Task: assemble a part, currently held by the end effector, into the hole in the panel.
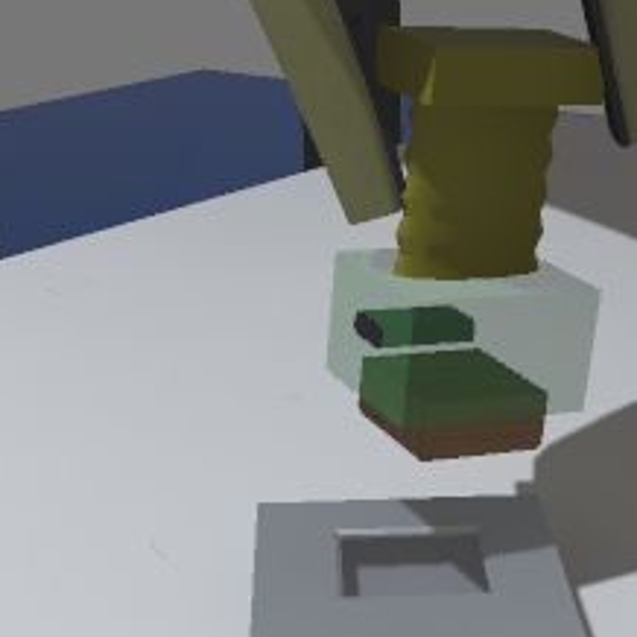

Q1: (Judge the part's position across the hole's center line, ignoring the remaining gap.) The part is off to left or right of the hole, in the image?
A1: Right
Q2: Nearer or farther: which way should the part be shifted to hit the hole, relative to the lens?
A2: Nearer
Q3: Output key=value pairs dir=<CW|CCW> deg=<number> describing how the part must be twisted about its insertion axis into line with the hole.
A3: dir=CW deg=24
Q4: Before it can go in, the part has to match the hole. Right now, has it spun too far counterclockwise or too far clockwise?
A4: counterclockwise
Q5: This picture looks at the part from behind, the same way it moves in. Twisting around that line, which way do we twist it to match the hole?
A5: Clockwise.
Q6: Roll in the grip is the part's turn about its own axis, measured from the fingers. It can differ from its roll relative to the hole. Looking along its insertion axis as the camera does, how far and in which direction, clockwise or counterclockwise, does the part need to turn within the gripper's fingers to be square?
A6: It needs to turn 24° clockwise in the fingers.
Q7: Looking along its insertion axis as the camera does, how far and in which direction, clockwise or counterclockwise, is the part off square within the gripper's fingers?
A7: It's 24° counterclockwise off square in the fingers.
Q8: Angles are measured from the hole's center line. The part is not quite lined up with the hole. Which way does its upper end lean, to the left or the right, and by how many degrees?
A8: To the right, 6°
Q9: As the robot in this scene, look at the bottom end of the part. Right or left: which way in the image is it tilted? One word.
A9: left
